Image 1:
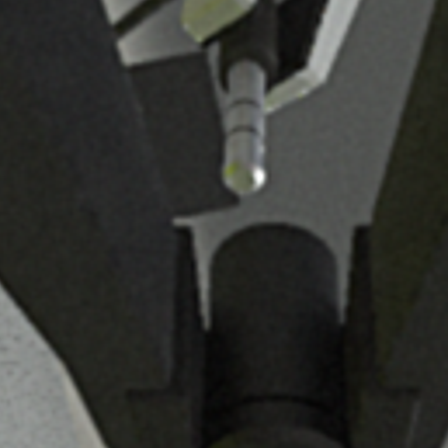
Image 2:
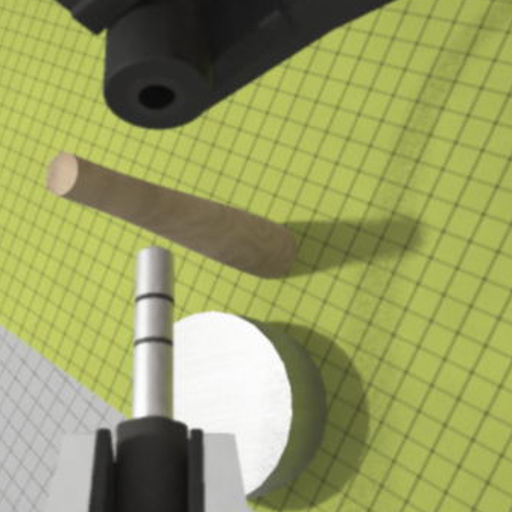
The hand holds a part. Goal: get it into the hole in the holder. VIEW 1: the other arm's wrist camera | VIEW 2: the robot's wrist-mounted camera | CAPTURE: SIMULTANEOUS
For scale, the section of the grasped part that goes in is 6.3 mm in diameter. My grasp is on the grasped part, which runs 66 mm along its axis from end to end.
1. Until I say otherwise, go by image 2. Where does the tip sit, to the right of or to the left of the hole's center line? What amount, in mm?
0 mm

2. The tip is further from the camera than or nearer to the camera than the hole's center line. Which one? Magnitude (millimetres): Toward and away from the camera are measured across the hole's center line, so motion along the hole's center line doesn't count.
6 mm further

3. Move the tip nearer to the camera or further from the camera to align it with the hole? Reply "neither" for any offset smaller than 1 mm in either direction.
nearer

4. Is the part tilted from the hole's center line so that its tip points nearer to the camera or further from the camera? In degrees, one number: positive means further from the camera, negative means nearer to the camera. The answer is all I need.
1

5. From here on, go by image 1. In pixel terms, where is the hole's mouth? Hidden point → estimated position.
[273, 273]

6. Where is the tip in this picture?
[243, 180]

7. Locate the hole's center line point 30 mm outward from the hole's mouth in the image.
[271, 146]

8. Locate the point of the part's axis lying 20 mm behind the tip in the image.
[245, 107]

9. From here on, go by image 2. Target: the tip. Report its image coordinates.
[155, 252]

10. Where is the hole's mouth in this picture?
[157, 97]

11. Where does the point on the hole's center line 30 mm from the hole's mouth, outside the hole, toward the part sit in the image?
[154, 250]

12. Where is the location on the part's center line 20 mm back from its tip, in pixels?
[153, 364]

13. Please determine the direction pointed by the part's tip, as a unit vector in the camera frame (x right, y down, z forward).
[0.00, -0.91, 0.41]

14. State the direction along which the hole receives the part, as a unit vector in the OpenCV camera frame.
[0.00, -0.92, 0.39]

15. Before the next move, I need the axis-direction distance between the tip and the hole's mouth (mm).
27

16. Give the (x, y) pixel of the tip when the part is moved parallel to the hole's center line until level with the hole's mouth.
[157, 120]

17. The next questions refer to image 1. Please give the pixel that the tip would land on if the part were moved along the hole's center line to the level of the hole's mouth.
[241, 295]

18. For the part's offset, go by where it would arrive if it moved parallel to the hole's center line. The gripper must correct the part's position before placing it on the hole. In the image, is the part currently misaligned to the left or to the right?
To the left

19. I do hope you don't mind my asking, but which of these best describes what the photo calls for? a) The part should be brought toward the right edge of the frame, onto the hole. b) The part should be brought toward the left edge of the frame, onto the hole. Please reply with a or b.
a
